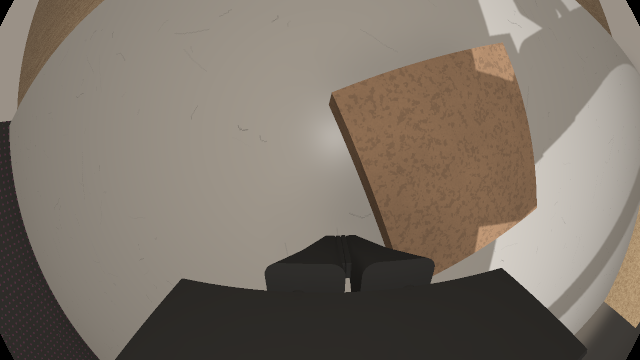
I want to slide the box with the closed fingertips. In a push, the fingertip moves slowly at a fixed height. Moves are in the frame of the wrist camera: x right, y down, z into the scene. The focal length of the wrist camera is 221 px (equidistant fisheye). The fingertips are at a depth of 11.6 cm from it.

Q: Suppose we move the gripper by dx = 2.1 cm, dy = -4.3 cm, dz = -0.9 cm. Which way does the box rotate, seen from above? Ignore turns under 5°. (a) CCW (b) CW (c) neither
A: b
